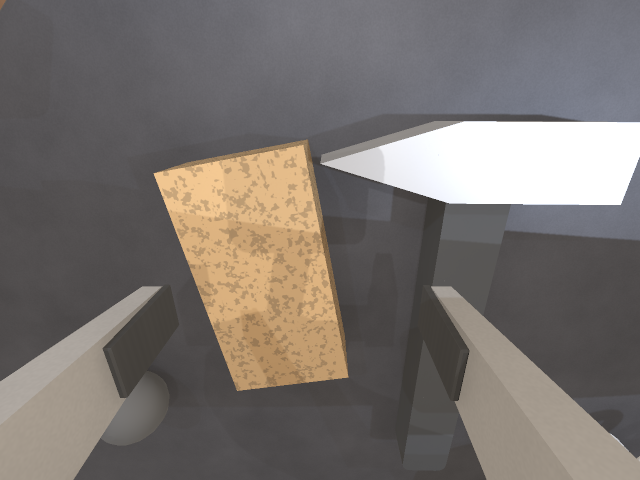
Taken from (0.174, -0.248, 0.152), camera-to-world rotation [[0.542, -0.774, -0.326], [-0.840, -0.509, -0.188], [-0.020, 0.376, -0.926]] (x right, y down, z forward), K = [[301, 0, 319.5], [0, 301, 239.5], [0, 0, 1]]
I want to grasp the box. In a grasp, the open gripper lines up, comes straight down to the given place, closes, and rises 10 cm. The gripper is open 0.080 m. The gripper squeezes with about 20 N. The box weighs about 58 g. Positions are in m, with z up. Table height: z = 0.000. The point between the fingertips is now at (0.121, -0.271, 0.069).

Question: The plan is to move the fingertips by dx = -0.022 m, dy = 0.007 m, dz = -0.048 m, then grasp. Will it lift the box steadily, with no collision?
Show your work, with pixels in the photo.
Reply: Open fingertips: (190, 273) and (352, 272)
Their height above the table: 0.020 m
Way in: clear.
The fingers overlap it by 0.012 m from their tips.
Width at the pads: 0.063 m
Once gripped, the pads press on it about 10° from head-on.
Weight: about 58 g
Center of mass: (270, 272), 0.002 m horizontally from the middle of where it's gripped
The pads can hold that.
Answer: Yes
